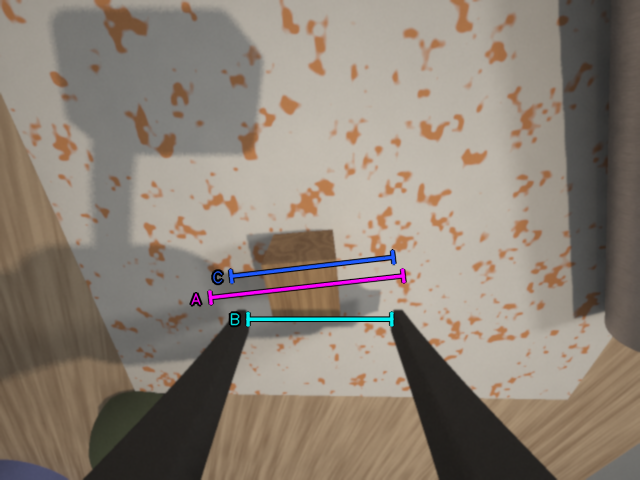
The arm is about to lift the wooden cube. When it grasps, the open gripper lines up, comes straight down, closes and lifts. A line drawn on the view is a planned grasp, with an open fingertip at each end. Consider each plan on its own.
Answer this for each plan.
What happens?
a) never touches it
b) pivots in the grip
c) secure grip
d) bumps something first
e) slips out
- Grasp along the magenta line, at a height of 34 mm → a
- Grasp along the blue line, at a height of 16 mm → c
